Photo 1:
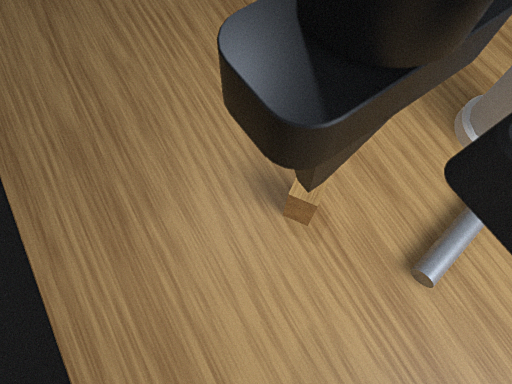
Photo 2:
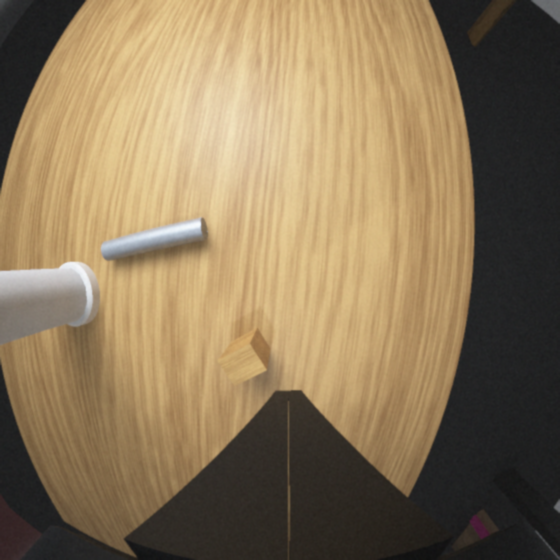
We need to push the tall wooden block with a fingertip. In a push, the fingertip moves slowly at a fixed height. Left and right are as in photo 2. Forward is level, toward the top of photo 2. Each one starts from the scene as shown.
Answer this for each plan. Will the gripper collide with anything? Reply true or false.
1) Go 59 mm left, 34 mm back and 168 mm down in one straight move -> true
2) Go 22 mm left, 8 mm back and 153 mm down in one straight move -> true
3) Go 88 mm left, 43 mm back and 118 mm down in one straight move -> false
